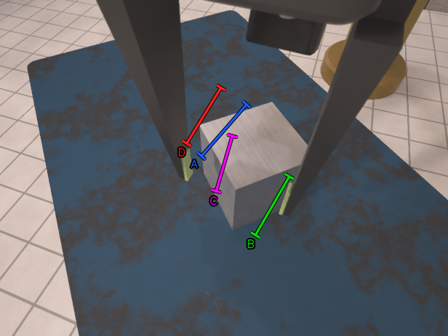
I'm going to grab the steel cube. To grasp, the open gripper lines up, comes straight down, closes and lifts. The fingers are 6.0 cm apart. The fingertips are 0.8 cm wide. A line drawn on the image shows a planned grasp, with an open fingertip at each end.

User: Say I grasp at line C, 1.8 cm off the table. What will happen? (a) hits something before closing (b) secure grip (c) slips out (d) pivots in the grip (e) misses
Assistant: a
